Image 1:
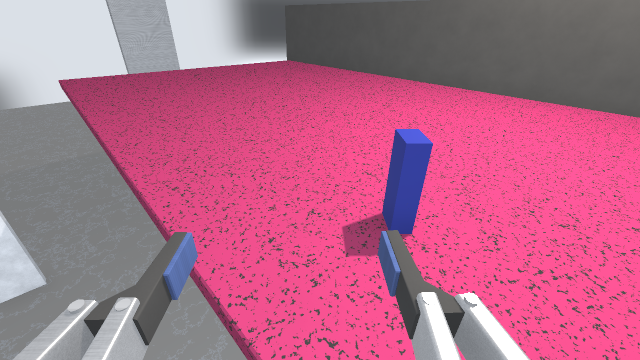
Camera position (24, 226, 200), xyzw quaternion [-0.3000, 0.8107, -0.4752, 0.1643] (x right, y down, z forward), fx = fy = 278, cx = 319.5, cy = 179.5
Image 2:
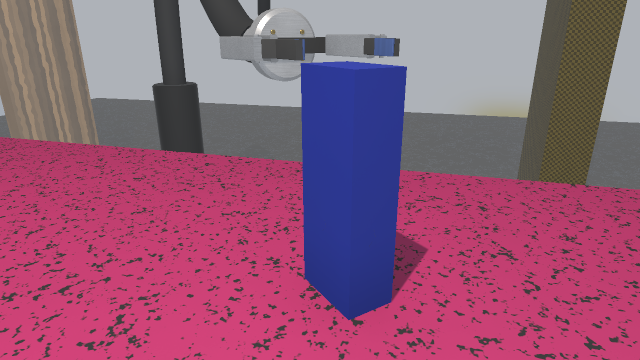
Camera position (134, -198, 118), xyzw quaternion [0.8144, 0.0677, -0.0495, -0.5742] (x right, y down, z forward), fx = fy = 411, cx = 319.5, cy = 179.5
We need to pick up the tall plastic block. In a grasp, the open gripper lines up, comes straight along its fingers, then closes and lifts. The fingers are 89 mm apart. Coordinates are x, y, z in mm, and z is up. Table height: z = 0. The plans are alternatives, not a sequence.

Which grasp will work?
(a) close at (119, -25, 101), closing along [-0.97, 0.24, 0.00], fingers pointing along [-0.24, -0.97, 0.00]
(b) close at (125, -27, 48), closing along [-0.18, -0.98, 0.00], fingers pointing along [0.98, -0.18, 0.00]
(b)

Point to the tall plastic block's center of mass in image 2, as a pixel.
(348, 188)
